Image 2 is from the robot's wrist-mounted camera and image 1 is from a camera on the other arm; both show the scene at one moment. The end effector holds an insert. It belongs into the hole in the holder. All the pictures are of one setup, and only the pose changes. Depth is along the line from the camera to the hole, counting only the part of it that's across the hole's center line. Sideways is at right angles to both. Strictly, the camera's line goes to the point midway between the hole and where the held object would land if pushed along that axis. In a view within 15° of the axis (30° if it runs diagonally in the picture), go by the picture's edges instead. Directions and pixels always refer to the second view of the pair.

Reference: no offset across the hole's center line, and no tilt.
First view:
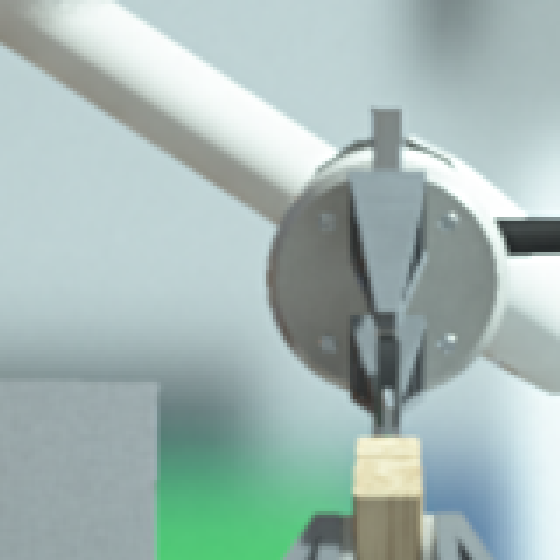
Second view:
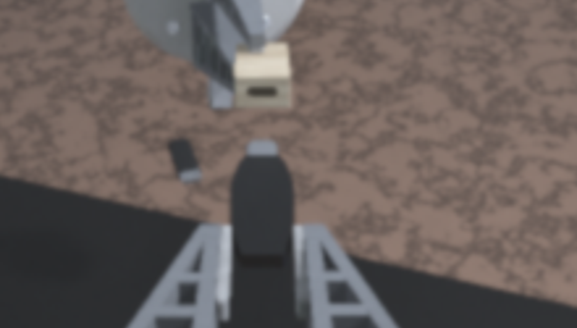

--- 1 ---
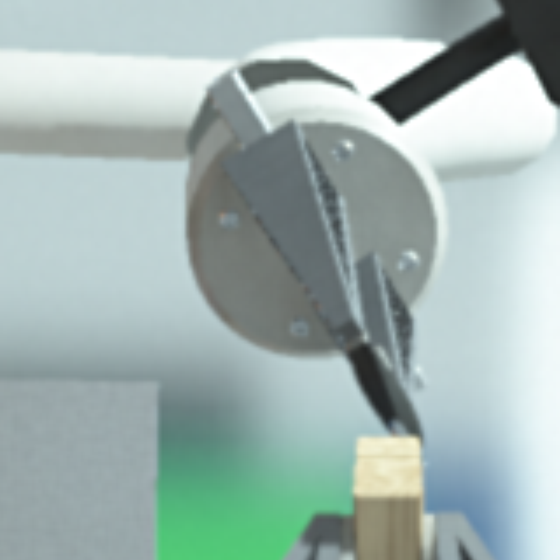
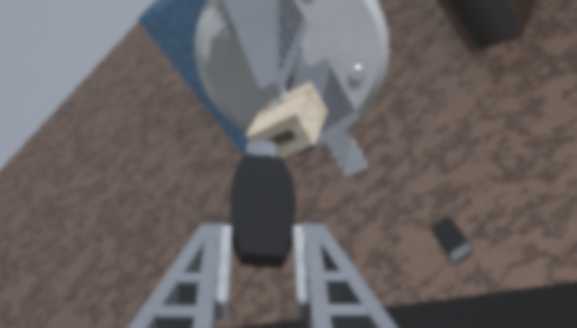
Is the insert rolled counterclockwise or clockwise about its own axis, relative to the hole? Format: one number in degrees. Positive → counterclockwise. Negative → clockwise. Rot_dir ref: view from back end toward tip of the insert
-35
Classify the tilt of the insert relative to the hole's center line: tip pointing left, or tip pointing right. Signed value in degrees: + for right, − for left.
-12
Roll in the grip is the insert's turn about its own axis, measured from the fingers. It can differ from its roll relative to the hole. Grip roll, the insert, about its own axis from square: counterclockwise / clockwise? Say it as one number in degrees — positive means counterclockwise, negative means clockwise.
-5
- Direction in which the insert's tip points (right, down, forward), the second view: [-0.02, -0.41, 0.91]
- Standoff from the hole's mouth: 11.0 mm

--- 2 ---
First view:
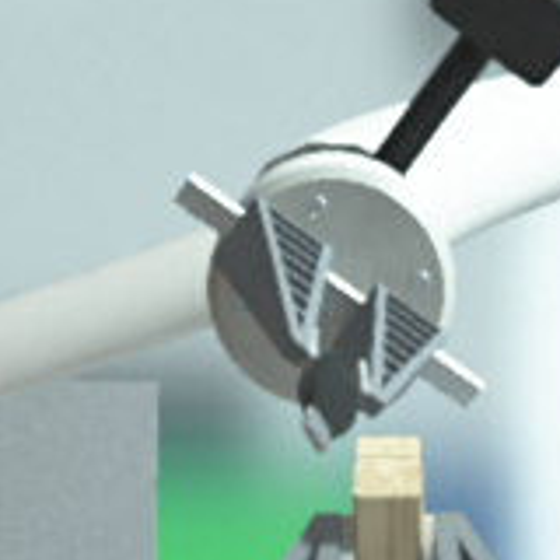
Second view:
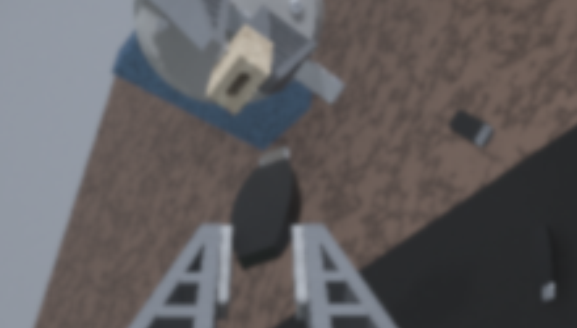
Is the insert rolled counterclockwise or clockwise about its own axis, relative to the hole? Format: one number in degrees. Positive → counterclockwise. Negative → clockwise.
-30
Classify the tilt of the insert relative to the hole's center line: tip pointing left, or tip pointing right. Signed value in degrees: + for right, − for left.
2
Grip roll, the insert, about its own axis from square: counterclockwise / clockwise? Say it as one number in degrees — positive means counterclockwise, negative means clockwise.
23
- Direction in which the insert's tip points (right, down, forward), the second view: [0.06, -0.35, 0.93]
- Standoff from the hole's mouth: 21.6 mm

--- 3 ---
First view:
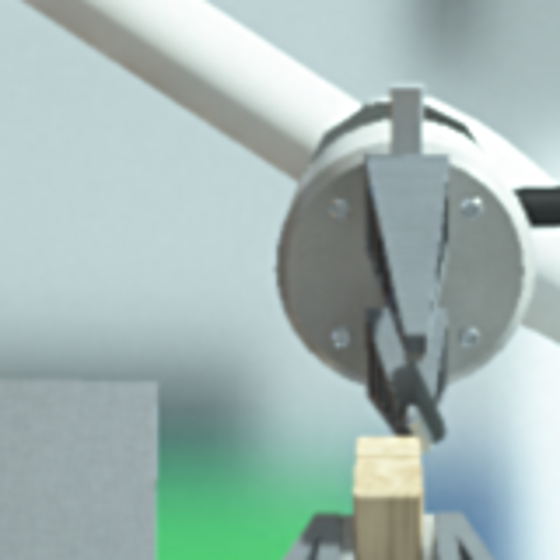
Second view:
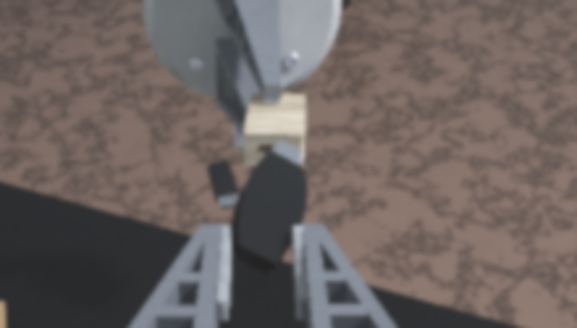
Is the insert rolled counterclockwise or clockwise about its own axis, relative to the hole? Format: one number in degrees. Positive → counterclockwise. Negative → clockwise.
-26
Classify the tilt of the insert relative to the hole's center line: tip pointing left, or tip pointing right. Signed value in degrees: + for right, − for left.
5
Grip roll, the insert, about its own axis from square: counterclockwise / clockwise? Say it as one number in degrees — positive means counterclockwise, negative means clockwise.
-26
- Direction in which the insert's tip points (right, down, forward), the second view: [0.14, -0.39, 0.91]
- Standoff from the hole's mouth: 8.8 mm

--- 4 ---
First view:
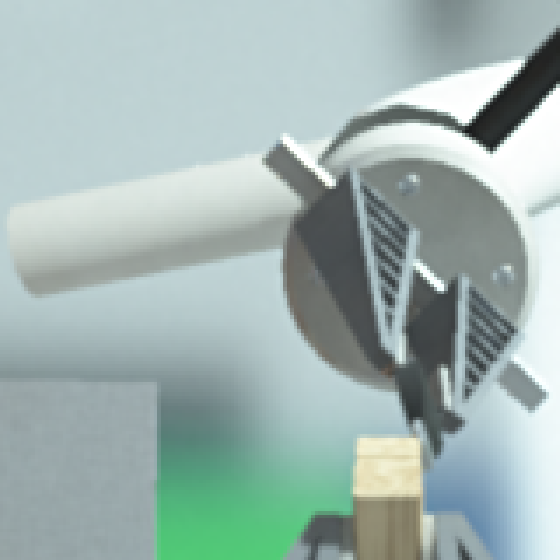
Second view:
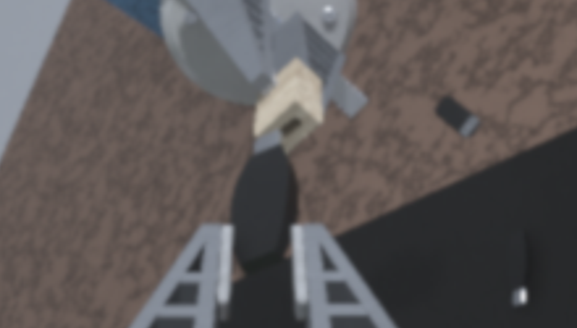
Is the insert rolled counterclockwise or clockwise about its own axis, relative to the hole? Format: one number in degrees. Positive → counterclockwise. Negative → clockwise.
-18
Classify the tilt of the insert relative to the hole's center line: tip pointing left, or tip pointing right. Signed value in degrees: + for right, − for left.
0
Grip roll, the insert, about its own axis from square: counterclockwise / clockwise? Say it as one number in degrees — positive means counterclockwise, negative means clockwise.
28
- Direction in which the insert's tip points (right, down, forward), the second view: [0.03, -0.45, 0.89]
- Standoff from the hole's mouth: 10.9 mm

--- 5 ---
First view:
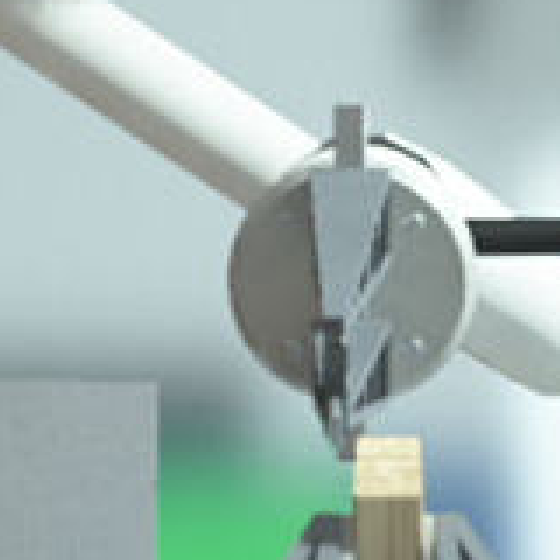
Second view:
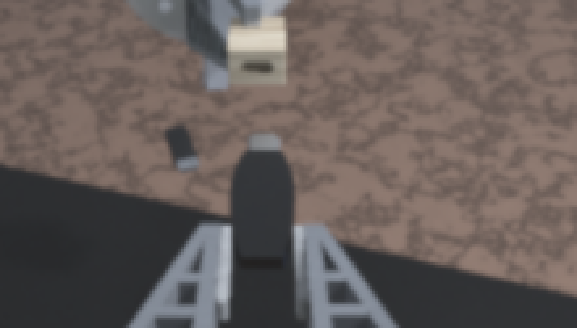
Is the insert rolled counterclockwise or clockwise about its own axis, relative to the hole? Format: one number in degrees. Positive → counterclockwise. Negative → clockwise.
0
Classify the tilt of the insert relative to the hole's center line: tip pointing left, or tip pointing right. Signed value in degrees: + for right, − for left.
0
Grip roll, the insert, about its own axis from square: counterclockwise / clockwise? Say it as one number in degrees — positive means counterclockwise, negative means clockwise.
0
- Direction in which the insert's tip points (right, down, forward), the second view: [-0.01, -0.45, 0.89]
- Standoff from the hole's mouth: 19.2 mm
